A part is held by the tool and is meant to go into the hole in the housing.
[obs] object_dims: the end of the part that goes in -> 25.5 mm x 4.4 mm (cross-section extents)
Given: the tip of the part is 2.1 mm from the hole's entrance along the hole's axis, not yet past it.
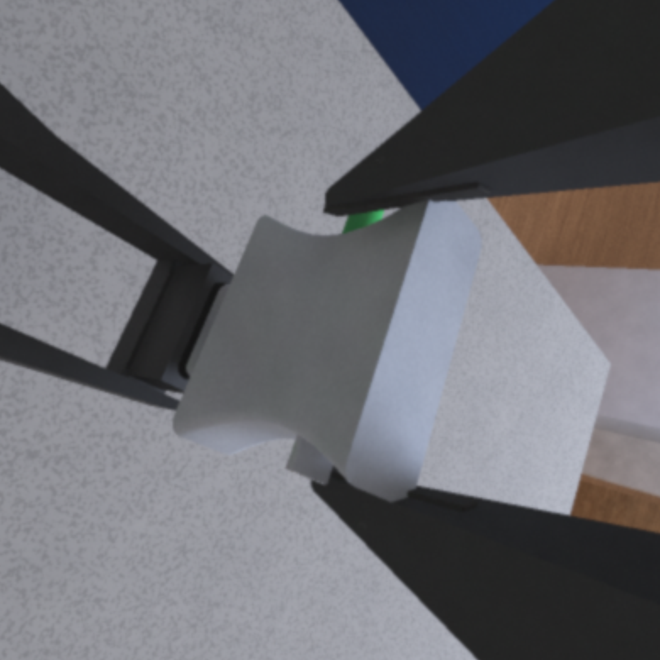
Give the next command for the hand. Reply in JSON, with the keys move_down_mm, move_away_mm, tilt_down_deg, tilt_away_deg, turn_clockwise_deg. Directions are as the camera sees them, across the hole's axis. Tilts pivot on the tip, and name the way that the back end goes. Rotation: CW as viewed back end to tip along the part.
{"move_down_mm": -0.3, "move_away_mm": 0.0, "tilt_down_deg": 0, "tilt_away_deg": 0, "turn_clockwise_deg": 0}

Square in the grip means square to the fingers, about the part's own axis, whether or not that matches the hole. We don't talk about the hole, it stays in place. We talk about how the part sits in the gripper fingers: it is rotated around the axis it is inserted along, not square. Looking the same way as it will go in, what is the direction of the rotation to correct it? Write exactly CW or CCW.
CCW

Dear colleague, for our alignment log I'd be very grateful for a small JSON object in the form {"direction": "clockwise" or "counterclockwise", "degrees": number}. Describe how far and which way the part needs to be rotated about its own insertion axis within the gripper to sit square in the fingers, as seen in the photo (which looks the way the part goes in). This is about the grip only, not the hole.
{"direction": "counterclockwise", "degrees": 23}

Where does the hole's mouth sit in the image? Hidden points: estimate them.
(205, 329)

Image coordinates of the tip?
(209, 330)

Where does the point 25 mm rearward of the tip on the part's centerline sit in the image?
(275, 333)

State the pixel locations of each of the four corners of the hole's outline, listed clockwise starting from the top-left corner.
(216, 279), (231, 289), (192, 380), (176, 372)

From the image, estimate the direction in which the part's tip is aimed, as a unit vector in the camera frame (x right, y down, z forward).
[-0.74, -0.02, 0.67]

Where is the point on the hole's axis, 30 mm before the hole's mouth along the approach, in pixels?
(284, 332)

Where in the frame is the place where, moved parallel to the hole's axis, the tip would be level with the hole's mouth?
(205, 330)

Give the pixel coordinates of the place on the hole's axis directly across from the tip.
(209, 329)

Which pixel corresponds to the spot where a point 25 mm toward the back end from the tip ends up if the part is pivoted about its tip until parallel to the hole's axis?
(276, 333)
